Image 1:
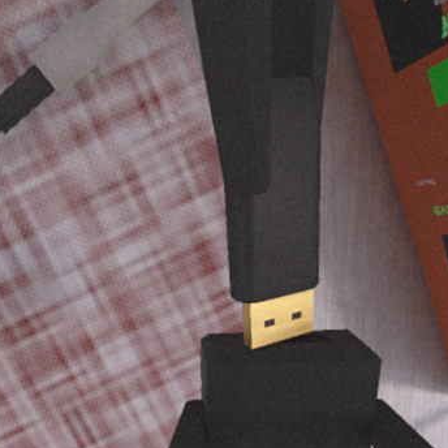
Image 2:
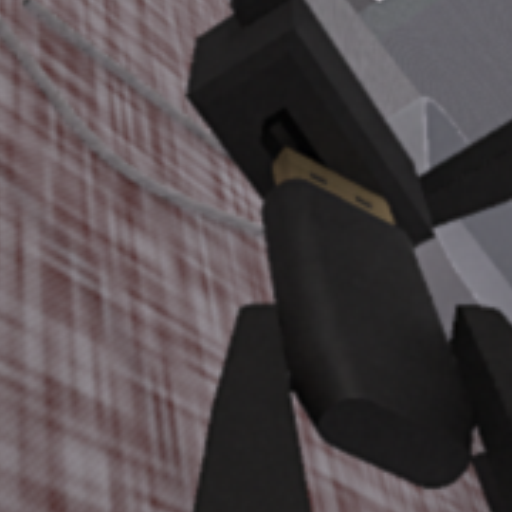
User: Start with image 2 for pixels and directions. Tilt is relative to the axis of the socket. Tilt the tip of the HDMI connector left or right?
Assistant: Right

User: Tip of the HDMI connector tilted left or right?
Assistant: Left

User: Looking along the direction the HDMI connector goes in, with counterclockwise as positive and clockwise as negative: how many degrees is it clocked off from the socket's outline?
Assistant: 24°

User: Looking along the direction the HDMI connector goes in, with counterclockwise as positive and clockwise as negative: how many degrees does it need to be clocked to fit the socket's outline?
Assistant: -24°

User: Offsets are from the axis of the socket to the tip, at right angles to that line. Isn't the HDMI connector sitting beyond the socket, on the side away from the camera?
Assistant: Yes

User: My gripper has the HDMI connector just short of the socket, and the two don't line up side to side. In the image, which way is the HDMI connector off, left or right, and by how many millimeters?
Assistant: Right, 2.5 mm

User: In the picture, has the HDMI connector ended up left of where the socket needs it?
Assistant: No

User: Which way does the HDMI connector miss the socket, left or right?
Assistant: right

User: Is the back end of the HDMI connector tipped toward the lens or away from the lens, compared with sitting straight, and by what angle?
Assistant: Away from the lens, 2°
